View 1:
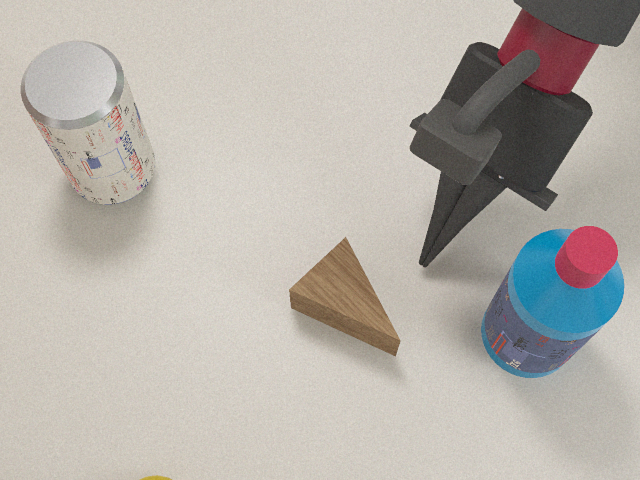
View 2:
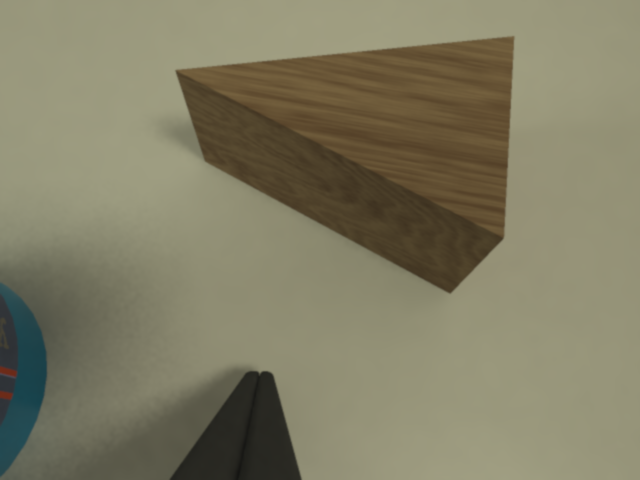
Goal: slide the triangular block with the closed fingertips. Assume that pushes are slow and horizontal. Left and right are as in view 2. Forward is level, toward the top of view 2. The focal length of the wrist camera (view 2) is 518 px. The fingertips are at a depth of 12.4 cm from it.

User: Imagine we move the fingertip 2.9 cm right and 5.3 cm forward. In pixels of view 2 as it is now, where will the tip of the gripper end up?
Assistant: (370, 183)

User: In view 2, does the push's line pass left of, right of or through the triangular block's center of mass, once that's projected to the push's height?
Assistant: Through it

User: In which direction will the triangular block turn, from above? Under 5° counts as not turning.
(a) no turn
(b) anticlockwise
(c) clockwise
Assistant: a
